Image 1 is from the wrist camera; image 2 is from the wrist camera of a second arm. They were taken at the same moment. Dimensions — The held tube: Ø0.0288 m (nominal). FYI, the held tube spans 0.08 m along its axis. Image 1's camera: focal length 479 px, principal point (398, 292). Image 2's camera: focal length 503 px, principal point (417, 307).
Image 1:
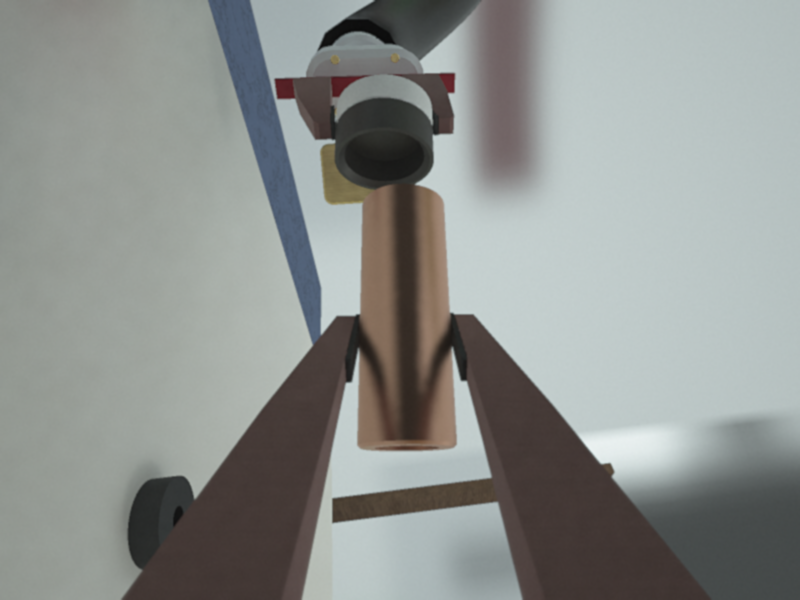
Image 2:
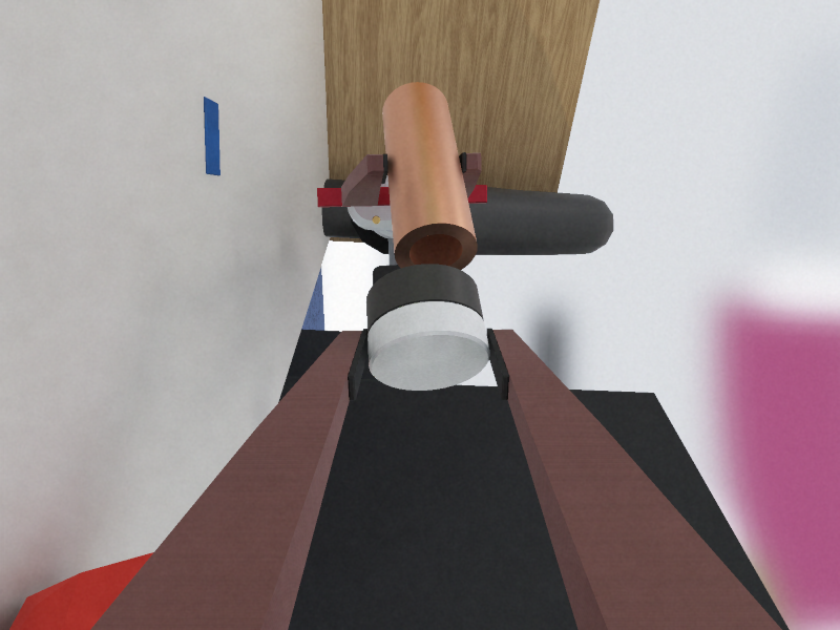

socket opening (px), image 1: (384, 162)
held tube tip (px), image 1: (403, 207)
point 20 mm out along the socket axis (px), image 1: (384, 209)
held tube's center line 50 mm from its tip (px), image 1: (405, 345)
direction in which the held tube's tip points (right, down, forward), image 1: [-0.01, -0.93, 0.38]
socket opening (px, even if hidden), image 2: (422, 299)
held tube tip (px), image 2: (436, 252)
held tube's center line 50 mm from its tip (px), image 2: (422, 157)
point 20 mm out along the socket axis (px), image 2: (416, 252)
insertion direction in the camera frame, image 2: [0.09, 0.82, -0.56]
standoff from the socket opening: 0.0192 m
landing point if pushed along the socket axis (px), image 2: (442, 297)
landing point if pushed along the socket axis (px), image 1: (402, 162)
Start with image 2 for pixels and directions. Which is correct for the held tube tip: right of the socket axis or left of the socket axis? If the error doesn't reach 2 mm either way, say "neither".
right
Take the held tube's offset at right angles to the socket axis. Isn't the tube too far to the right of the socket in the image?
Yes
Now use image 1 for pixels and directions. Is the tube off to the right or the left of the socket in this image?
The right
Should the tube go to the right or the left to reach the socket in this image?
The left
